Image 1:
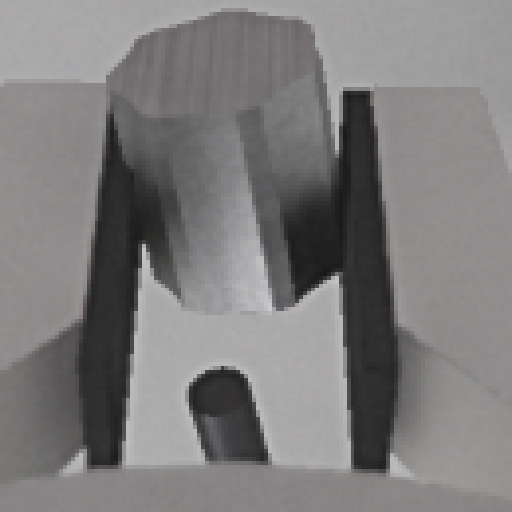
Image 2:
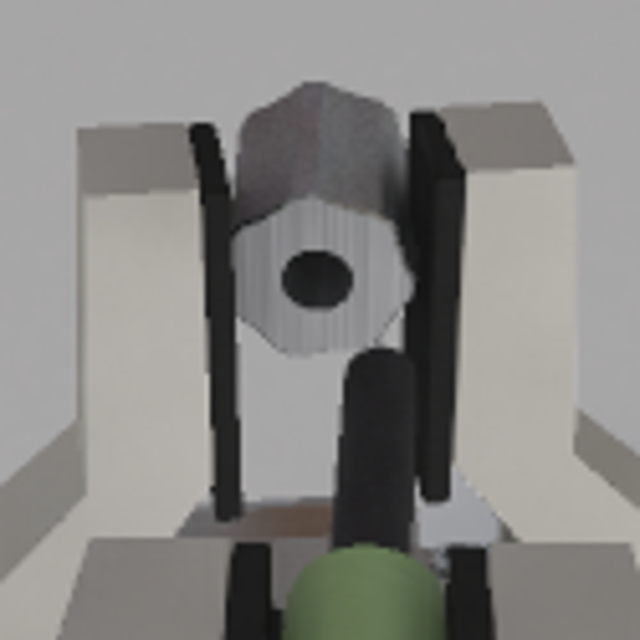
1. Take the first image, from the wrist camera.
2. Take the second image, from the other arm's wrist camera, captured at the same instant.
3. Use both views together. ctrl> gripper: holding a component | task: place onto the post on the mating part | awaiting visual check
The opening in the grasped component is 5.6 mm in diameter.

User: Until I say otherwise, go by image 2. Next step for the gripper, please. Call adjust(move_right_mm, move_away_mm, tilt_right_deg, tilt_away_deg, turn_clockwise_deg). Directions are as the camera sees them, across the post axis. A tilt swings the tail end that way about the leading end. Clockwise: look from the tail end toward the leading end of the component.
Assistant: adjust(5.4, 0.3, 2, 7, 0)
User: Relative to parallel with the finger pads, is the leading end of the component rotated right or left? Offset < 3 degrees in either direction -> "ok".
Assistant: Left
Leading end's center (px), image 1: (252, 256)
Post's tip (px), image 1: (218, 391)
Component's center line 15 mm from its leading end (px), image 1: (219, 86)
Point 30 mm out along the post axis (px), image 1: (133, 102)
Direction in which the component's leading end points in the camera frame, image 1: [0.16, 0.83, 0.54]
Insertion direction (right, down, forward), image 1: [0.19, 0.75, 0.63]
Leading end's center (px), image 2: (317, 280)
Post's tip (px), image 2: (380, 378)
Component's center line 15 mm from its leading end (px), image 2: (322, 178)
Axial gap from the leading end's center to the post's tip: 14 mm
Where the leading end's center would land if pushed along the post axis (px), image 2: (307, 368)
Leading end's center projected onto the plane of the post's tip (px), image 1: (282, 377)
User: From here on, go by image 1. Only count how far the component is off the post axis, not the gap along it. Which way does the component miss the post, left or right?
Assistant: right
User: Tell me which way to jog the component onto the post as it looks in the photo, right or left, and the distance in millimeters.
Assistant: Left, 5 millimeters
